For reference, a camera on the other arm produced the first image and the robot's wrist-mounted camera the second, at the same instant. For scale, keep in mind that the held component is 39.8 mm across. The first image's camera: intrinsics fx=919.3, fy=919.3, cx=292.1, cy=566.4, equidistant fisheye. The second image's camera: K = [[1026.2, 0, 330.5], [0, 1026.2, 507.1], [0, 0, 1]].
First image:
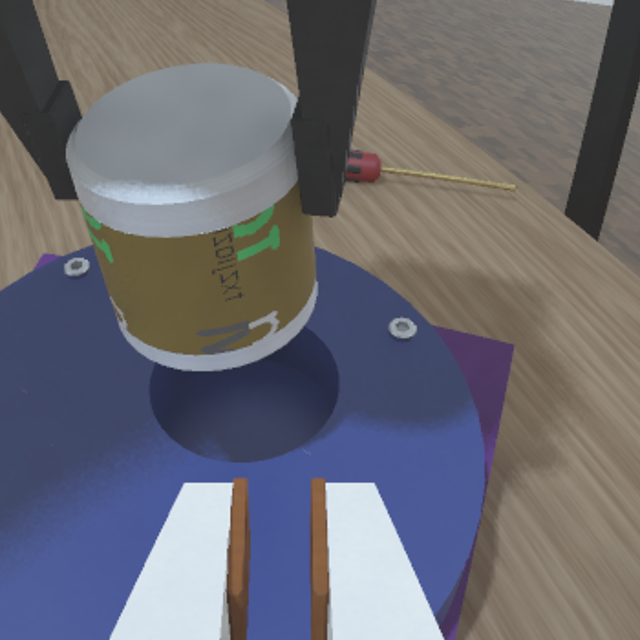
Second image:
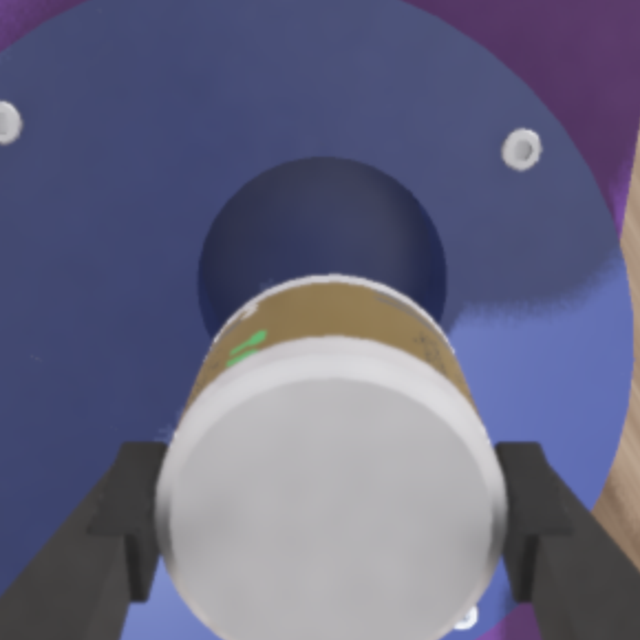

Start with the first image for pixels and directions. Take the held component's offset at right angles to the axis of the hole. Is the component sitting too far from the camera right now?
No
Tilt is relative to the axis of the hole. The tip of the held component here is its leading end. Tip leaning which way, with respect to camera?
Toward the camera.
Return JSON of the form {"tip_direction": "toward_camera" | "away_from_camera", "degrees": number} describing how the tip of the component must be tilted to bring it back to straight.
{"tip_direction": "away_from_camera", "degrees": 2.1}
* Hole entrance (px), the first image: (243, 382)
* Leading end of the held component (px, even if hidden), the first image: (217, 300)
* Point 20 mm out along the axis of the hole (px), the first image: (238, 327)
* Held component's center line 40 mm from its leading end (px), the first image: (185, 139)
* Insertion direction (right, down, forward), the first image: [0.01, 0.43, 0.90]
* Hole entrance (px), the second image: (323, 288)
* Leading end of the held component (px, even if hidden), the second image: (331, 404)
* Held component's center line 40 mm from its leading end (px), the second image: (331, 516)
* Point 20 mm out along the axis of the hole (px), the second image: (330, 316)
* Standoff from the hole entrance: 3.80 cm
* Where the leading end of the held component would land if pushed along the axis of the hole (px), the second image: (317, 335)
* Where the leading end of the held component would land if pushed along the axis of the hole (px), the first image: (230, 411)
